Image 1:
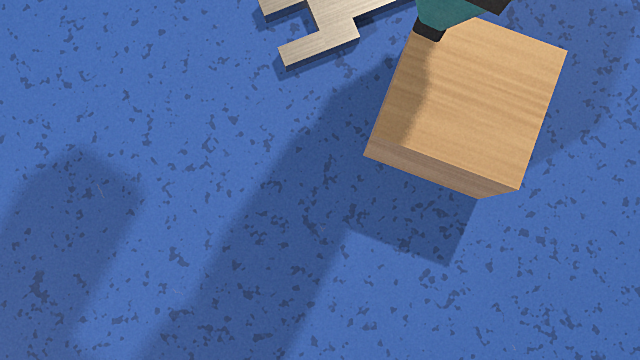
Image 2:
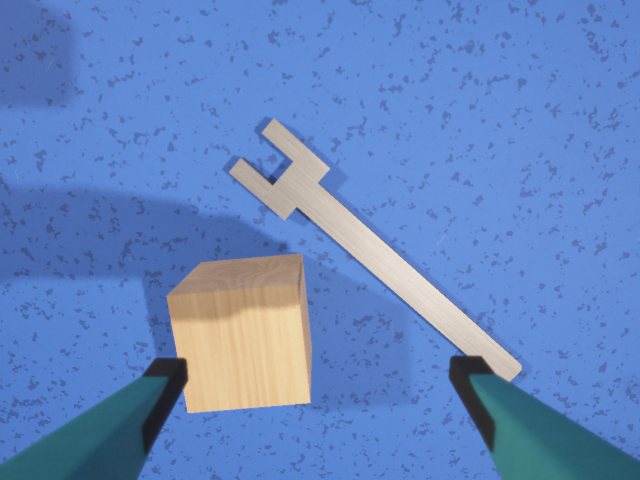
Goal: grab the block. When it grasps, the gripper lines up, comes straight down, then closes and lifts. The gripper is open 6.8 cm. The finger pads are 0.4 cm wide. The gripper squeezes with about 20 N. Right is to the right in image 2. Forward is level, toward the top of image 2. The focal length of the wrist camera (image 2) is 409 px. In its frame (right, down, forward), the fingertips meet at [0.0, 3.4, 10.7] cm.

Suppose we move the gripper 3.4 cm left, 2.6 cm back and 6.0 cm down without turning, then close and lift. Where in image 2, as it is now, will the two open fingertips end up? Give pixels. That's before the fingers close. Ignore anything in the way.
[154, 350] and [317, 349]

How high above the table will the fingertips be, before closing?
4.1 cm

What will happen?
It's held firmly, and lifts cleanly.
